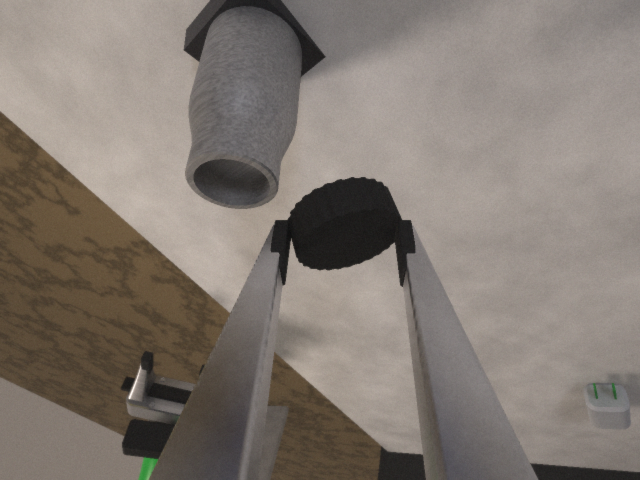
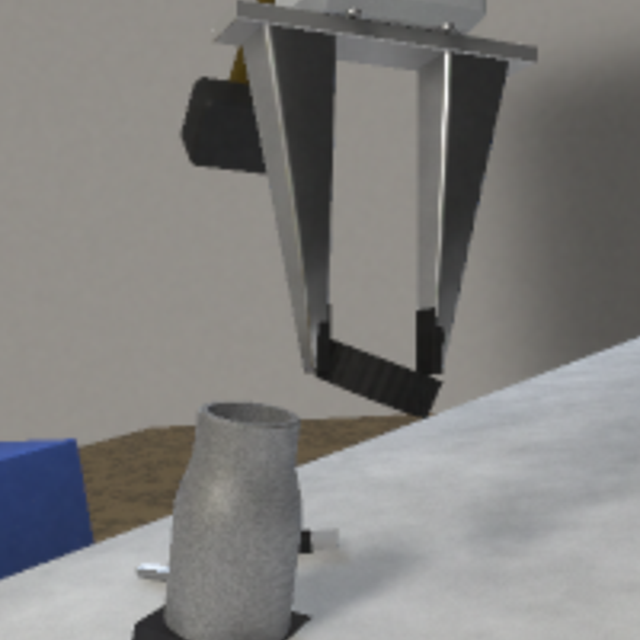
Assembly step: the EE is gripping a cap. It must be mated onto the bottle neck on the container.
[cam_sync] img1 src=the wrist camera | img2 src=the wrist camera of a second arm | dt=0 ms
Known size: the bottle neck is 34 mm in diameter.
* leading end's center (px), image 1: x=339, y=212
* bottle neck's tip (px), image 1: x=232, y=184
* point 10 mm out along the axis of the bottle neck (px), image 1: x=228, y=206
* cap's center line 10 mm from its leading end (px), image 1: x=347, y=234
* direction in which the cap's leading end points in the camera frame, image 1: [-0.26, -0.83, 0.49]
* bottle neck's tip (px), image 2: x=249, y=412
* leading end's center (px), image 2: x=369, y=397
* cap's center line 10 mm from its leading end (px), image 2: x=381, y=369
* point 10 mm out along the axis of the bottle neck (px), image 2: x=252, y=383
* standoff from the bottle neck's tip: 7.5 mm
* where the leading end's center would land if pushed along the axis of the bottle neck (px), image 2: x=366, y=418
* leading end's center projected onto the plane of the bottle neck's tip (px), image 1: x=339, y=196
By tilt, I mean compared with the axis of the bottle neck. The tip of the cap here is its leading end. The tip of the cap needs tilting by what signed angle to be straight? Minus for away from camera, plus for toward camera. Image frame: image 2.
-8.3°
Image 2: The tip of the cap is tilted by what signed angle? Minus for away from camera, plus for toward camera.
+8.3°
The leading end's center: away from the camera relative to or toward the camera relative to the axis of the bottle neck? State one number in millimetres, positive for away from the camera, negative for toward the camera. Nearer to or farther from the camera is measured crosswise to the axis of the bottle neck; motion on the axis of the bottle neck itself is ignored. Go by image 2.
+12.2
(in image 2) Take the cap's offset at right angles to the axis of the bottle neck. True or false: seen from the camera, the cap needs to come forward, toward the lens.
True
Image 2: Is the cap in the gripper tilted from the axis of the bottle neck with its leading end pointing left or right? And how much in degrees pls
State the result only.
left, 14.6 degrees
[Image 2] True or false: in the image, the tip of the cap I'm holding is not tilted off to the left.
False
